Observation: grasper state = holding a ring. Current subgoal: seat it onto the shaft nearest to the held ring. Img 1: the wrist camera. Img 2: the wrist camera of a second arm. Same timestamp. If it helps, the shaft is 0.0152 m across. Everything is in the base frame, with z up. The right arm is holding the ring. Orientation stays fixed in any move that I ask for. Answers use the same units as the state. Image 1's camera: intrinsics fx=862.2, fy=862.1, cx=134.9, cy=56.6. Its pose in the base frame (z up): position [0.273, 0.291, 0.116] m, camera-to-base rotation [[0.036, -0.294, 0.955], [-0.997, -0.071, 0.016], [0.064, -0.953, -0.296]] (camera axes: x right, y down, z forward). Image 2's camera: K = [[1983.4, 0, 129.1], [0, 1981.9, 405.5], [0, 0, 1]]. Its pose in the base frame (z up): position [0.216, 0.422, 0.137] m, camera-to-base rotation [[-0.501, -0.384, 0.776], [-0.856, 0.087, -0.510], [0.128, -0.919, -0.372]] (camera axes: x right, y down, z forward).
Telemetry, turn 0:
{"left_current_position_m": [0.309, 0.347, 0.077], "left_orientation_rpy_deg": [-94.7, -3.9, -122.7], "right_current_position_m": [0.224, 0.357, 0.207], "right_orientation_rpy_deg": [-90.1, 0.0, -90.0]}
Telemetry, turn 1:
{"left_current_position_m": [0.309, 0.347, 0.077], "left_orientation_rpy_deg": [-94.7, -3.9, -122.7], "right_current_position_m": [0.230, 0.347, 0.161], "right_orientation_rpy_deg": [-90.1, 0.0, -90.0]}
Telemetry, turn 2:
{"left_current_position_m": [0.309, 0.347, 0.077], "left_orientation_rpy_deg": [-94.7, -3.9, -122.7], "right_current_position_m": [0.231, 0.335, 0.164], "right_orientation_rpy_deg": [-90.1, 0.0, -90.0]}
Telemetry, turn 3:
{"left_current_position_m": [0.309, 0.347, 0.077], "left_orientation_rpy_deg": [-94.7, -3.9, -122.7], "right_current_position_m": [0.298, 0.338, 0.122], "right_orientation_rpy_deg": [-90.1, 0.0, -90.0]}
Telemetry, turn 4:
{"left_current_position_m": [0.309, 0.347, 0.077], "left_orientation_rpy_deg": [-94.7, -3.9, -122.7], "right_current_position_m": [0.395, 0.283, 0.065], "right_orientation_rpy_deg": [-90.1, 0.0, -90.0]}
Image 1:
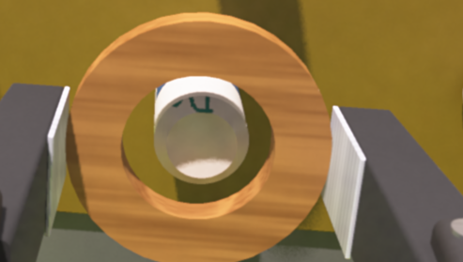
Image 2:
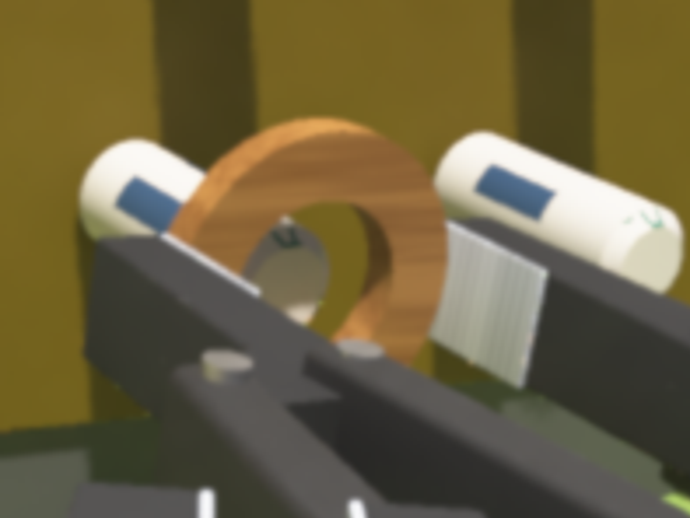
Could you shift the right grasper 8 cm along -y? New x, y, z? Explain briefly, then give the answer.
Now at [0.395, 0.283, 0.065]
Move by [0.000, -0.080, 0.000]
x: 0.395 + 0.000 = 0.395
y: 0.283 - 0.080 = 0.203
z: 0.065 + 0.000 = 0.065
Final answer: [0.395, 0.203, 0.065]
